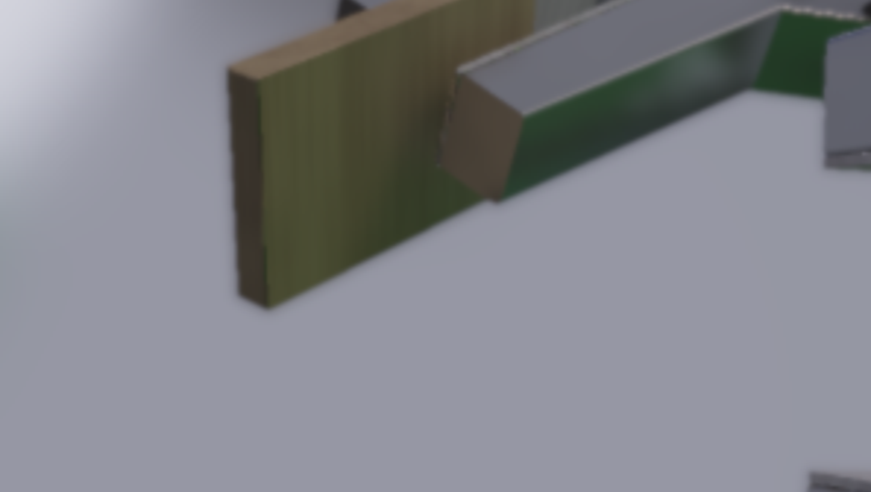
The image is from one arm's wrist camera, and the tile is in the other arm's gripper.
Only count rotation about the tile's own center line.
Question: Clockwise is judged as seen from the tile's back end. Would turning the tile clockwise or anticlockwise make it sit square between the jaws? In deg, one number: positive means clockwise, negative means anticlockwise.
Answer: -14
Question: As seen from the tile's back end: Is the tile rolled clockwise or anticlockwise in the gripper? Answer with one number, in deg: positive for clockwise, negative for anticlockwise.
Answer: 14
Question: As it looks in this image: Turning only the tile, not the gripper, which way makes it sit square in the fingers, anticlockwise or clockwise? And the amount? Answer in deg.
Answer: clockwise, 14°
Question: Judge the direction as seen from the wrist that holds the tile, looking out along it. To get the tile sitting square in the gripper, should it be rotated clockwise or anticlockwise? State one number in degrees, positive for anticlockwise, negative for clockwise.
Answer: 14
